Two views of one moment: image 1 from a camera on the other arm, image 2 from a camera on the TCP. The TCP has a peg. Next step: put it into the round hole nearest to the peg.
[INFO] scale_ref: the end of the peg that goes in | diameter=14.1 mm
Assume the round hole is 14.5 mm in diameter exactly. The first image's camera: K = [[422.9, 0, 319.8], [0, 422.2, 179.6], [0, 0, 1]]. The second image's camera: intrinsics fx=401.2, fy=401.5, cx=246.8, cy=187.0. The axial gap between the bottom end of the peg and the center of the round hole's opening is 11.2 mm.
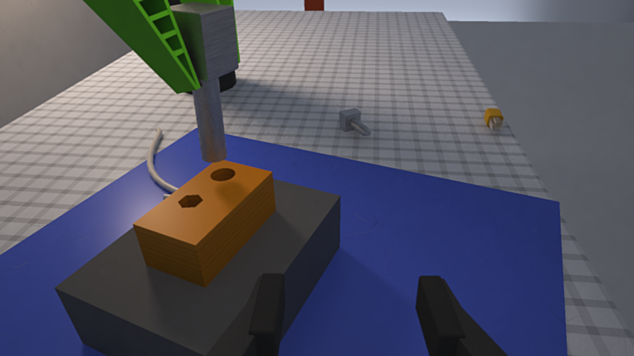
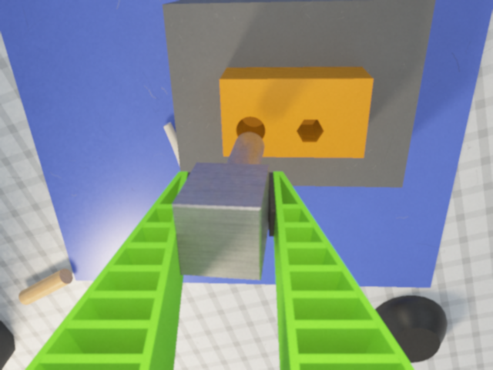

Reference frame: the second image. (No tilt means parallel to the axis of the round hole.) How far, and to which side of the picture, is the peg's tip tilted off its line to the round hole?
3° to the right

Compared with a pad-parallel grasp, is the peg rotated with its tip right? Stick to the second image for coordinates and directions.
yes

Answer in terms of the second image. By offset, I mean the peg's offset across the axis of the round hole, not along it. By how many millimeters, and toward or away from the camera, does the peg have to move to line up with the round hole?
3.7 mm toward the camera.
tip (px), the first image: (214, 156)
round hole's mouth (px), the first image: (222, 174)
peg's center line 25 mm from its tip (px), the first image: (209, 115)
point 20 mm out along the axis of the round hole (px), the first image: (217, 144)
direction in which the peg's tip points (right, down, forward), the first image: [-0.02, 0.86, 0.51]
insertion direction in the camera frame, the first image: [0.01, 0.84, 0.54]
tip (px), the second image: (249, 146)
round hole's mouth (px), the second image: (250, 130)
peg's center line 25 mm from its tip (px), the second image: (242, 168)
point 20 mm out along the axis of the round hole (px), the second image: (247, 145)
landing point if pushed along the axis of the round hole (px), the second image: (251, 138)
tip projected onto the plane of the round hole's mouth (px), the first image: (217, 173)

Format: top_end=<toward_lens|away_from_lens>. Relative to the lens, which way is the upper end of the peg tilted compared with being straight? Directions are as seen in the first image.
top_end=away_from_lens

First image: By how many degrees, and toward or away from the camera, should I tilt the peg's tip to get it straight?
2 degrees, away from the camera.

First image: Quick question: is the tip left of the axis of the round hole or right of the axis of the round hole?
left
